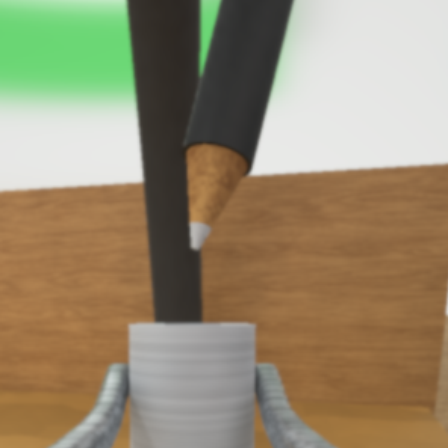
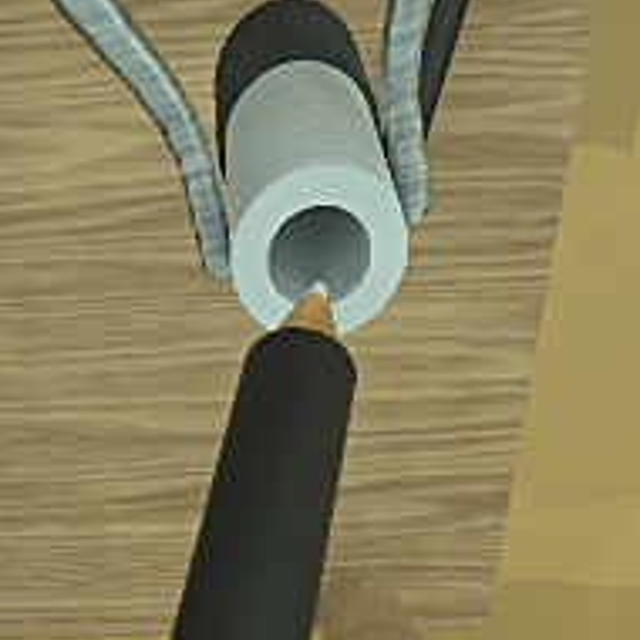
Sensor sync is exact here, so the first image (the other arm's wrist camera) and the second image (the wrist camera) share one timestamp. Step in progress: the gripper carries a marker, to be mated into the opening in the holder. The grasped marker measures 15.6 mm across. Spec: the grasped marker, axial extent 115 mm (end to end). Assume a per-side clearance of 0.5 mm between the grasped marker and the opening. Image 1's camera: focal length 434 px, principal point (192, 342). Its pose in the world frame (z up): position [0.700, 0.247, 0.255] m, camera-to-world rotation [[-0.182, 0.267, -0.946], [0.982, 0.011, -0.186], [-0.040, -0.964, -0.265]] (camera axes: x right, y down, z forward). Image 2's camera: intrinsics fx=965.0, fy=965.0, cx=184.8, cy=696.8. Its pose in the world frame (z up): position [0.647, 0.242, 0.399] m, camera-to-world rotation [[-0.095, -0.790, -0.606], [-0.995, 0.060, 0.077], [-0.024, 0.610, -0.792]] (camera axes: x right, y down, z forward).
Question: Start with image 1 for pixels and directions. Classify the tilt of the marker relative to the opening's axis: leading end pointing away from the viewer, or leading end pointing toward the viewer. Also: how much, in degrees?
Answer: Toward, 6 degrees
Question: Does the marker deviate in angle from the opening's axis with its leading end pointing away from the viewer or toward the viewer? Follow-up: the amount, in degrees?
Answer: Toward, 6 degrees
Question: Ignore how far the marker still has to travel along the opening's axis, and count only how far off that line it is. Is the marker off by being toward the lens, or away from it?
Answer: Toward the lens, 4.0 mm.
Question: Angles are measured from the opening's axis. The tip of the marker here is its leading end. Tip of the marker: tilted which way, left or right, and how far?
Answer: 14° to the left
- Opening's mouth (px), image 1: (192, 324)
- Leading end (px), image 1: (195, 248)
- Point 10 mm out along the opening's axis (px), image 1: (192, 279)
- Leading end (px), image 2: (319, 286)
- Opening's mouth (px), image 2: (318, 258)
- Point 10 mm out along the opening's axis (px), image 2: (324, 289)
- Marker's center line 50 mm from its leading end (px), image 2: (261, 545)
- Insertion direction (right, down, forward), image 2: [0.00, -0.76, 0.65]
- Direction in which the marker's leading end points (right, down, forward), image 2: [0.21, -0.84, 0.50]
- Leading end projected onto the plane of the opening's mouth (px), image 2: (310, 235)
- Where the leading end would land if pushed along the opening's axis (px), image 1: (195, 324)
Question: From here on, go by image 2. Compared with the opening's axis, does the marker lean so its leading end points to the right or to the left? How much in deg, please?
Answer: Right, 14 degrees
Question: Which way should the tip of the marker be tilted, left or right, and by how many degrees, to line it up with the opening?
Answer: Left, 14 degrees
